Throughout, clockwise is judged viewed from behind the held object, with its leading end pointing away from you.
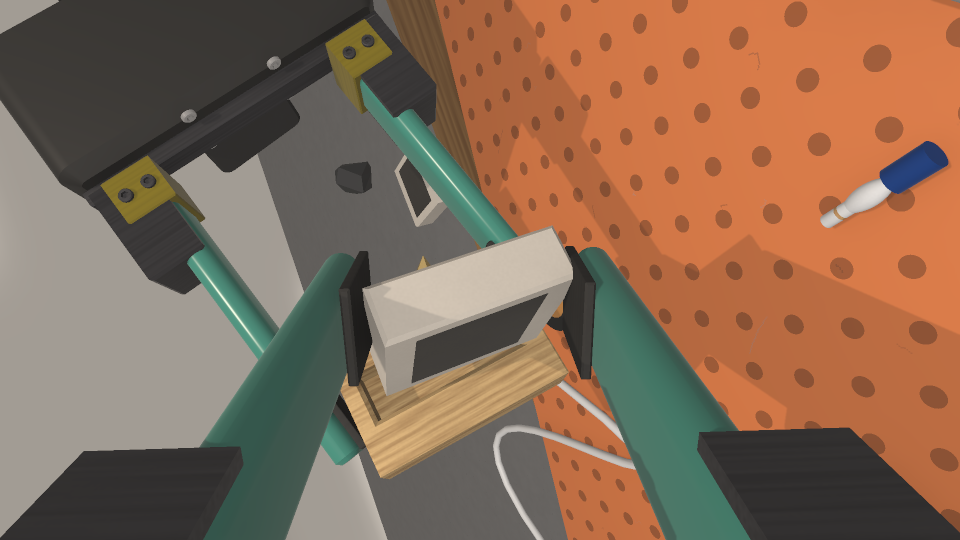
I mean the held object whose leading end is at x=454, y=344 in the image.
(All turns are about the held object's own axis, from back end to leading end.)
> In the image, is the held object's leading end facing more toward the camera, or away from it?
Away

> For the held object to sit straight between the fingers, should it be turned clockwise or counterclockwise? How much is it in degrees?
Clockwise, 22°
